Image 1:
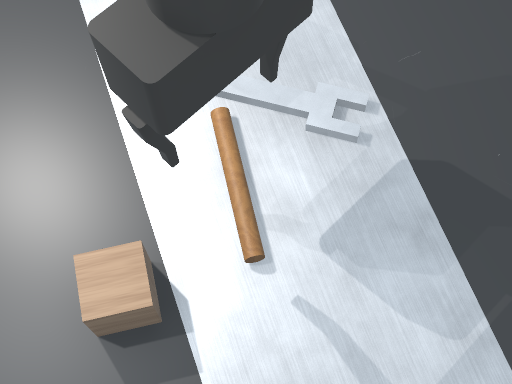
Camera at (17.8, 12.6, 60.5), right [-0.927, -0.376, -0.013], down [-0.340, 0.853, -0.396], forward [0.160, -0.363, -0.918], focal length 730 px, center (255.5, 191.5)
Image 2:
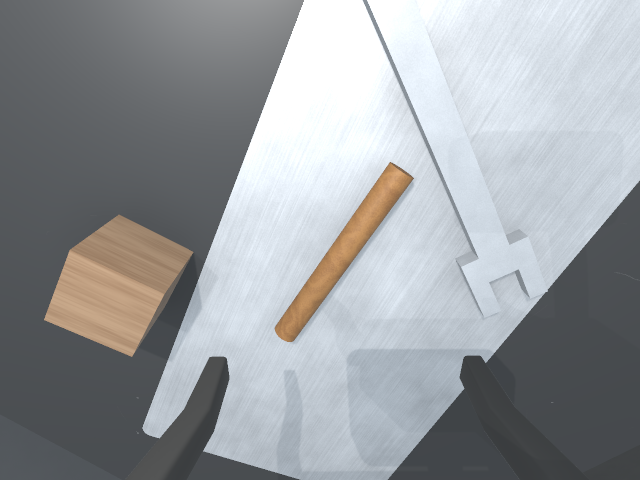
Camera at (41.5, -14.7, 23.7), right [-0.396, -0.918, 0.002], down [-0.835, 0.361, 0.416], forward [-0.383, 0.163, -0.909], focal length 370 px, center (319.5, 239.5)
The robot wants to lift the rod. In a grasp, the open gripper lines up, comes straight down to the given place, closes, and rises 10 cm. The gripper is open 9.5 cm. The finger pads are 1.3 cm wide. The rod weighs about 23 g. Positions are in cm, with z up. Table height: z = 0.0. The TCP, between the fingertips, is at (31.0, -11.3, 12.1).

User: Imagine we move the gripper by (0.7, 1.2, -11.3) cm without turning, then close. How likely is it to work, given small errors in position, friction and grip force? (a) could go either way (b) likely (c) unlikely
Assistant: a
